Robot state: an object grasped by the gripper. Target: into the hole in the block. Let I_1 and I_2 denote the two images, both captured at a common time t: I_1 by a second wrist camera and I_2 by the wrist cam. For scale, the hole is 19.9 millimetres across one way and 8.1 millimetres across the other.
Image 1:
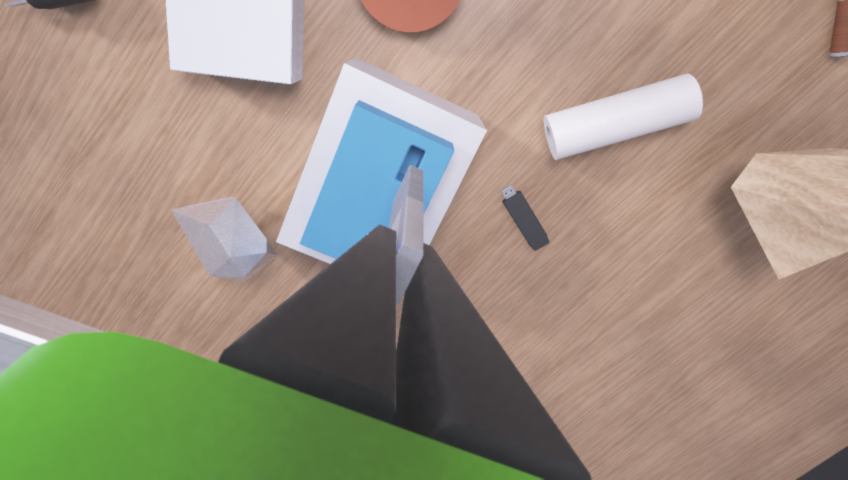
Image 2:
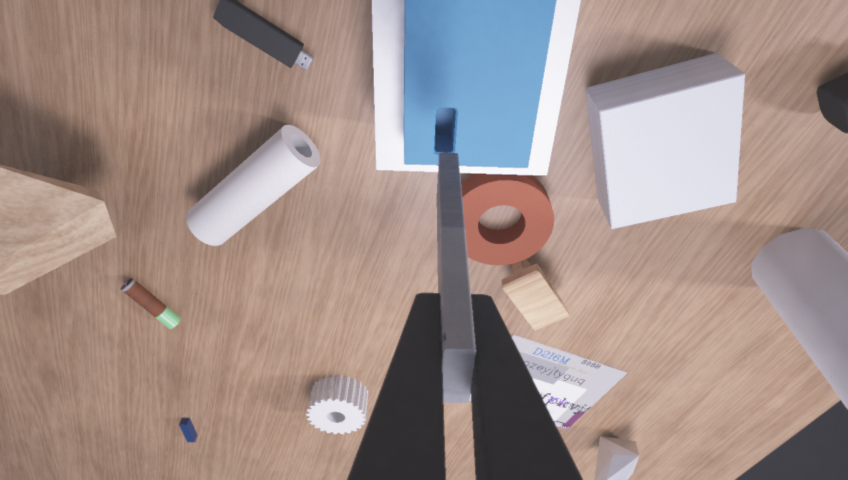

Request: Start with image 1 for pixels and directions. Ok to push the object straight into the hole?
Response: Yes. It's lined up and straight, so push it straight in.
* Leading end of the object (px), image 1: [408, 186]
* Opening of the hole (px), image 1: [410, 165]
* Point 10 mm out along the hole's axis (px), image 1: [410, 171]
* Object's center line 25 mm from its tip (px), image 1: [406, 204]
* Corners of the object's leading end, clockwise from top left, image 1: [409, 164], [424, 170], [406, 207], [392, 201]
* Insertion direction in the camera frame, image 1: [0.00, -0.38, 0.92]
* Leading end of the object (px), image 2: [447, 176]
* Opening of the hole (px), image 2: [444, 131]
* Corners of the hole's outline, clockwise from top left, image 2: [436, 108], [456, 109], [453, 153], [433, 152]
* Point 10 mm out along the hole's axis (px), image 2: [445, 142]
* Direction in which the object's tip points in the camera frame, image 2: [0.01, -0.60, 0.80]
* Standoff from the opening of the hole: 36.4 mm
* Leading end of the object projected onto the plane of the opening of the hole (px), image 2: [445, 131]
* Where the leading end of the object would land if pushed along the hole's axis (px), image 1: [410, 165]
